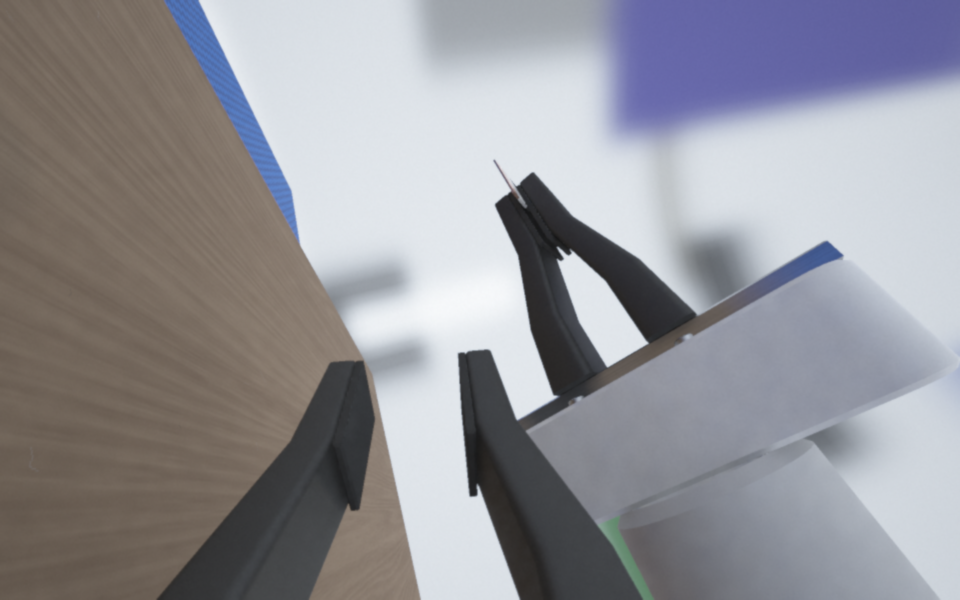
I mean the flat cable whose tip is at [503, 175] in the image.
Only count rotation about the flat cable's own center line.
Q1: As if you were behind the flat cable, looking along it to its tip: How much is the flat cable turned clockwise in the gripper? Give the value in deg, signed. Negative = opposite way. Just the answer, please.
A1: 0
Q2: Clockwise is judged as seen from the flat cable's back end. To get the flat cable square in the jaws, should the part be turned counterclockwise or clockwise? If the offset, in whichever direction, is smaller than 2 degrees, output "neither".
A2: neither
